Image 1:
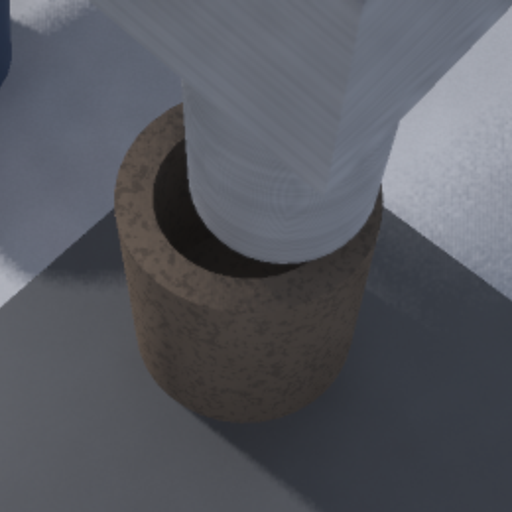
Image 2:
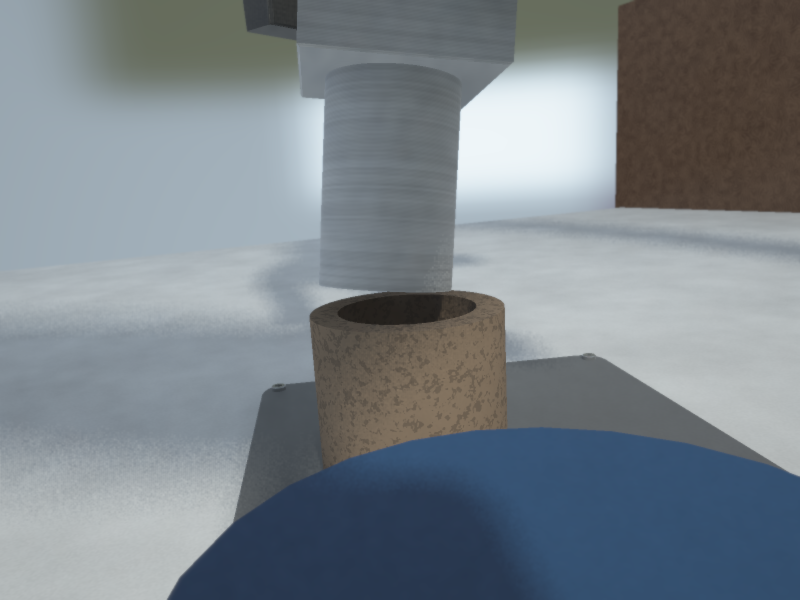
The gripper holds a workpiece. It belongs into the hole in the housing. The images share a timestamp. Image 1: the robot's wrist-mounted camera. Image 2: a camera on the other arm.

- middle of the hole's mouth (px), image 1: (248, 195)
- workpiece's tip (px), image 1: (284, 173)
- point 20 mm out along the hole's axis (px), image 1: (252, 104)
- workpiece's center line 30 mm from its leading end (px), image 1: (297, 47)
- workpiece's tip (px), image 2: (385, 287)
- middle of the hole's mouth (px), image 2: (406, 308)
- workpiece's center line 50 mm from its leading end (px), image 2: (394, 61)
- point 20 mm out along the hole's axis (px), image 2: (401, 218)
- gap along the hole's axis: 4.5 mm
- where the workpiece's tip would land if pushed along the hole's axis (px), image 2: (386, 306)
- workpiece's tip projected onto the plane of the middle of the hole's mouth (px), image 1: (282, 192)
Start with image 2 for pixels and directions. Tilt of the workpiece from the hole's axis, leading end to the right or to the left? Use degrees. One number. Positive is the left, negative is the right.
6
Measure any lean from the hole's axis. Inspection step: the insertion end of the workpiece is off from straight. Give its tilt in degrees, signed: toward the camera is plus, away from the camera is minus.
7°
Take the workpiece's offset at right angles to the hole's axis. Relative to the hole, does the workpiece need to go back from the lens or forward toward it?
Forward toward the lens, 3.1 mm.
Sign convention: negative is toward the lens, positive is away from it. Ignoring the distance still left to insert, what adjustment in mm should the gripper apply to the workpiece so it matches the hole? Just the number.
-3.1
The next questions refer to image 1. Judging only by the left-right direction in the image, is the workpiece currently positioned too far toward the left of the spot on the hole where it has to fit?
No
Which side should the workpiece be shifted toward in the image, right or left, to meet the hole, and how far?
Left, 5.4 mm
